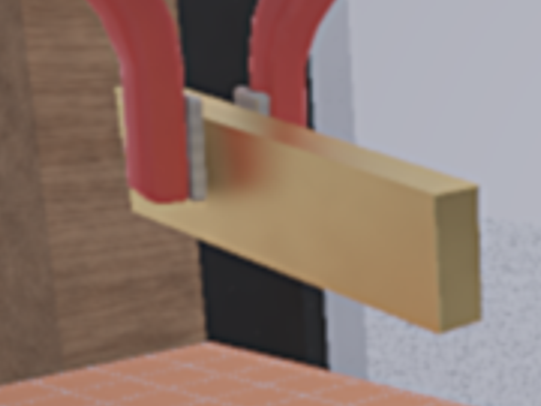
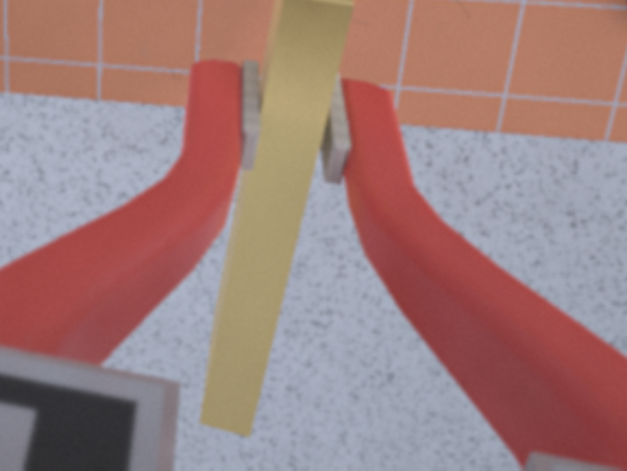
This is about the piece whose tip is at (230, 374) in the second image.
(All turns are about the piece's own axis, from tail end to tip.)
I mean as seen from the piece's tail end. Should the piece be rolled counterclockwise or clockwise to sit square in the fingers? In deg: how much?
counterclockwise, 4.1°

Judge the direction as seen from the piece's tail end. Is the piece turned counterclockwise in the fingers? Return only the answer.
no
